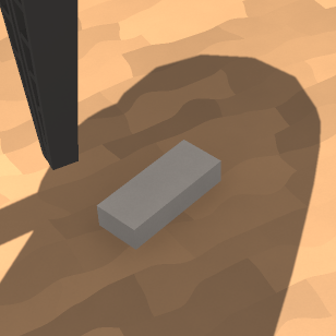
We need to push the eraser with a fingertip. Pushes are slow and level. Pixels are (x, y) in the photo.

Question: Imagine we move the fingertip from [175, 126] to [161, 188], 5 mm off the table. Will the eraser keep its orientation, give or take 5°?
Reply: No.
